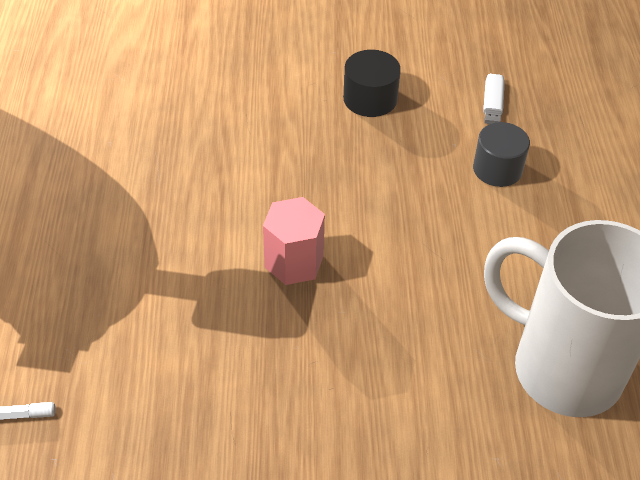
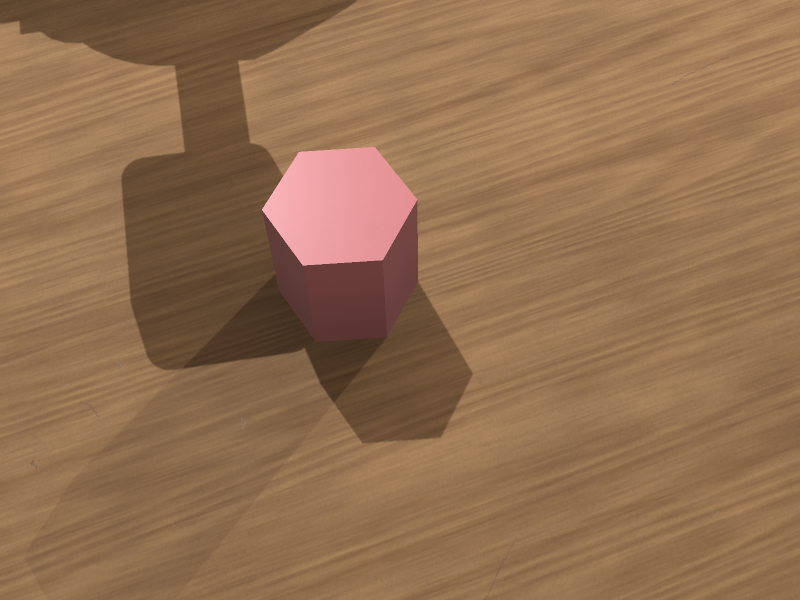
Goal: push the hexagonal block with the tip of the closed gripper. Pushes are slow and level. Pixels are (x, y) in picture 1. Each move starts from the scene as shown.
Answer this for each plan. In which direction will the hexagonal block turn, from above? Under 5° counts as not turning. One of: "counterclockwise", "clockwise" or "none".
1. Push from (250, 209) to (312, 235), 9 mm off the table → clockwise
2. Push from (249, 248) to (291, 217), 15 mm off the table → clockwise
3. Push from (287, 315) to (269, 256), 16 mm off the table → clockwise
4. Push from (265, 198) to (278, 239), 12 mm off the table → counterclockwise
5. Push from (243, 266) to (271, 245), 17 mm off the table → clockwise
